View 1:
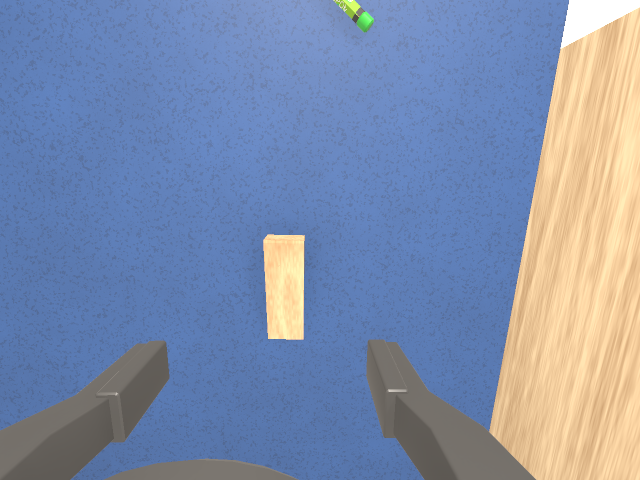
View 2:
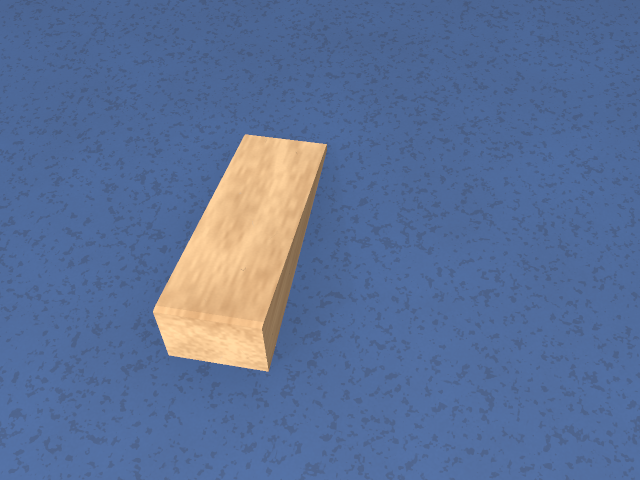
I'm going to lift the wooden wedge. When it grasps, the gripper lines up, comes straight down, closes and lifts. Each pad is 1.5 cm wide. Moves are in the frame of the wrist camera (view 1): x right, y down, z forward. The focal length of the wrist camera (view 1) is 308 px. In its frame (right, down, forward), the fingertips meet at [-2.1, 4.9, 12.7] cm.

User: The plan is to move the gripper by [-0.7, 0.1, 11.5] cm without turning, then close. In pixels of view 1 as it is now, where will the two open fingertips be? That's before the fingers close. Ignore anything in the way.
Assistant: [232, 303] and [335, 303]

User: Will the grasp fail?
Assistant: No

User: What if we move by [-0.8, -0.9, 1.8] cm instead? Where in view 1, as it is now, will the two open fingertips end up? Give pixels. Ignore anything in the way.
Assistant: [169, 325] and [343, 324]

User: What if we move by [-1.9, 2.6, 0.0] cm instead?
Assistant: [121, 423] and [321, 420]

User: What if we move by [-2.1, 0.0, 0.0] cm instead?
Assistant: [117, 360] and [316, 358]

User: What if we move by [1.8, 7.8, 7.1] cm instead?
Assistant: [250, 438] and [377, 436]

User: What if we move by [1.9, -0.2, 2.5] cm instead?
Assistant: [231, 337] and [396, 336]

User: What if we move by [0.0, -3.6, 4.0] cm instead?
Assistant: [205, 263] and [355, 263]

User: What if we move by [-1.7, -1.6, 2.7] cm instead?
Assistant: [160, 305] and [324, 305]

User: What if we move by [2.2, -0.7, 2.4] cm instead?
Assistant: [239, 325] and [404, 324]
